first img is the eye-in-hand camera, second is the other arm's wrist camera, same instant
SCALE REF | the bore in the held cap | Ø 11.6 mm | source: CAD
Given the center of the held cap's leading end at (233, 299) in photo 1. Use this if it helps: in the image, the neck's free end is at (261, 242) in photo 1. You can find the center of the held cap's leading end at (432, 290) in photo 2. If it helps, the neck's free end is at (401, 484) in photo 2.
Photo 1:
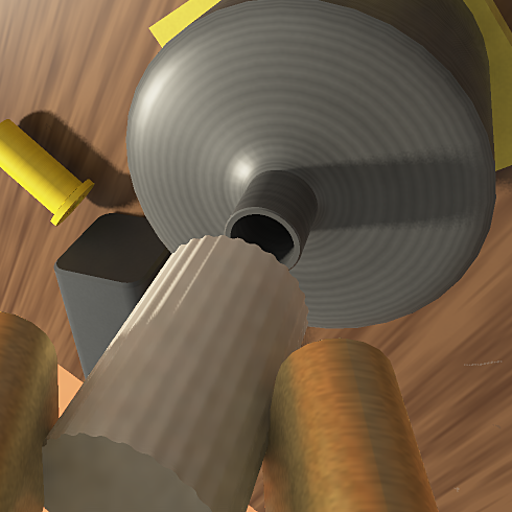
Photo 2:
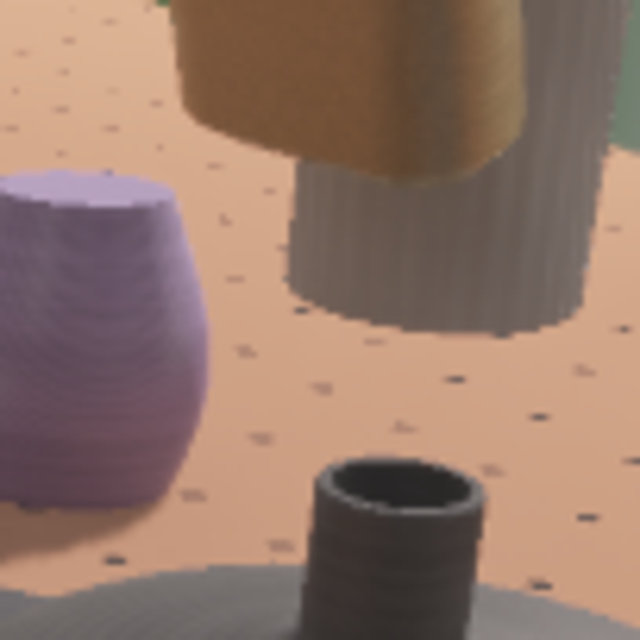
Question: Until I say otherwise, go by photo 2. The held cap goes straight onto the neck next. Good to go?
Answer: Yes. It's lined up and straight, so push it straight on.
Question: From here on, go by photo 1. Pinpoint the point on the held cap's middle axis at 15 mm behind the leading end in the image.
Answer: (181, 403)
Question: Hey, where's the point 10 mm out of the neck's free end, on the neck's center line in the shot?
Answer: (237, 292)
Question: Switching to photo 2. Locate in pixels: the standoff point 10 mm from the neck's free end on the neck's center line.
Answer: (423, 318)
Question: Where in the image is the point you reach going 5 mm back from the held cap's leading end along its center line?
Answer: (444, 202)
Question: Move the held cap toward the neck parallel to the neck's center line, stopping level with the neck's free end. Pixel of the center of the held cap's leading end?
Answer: (406, 485)
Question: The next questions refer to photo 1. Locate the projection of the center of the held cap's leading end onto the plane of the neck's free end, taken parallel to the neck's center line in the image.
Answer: (262, 240)
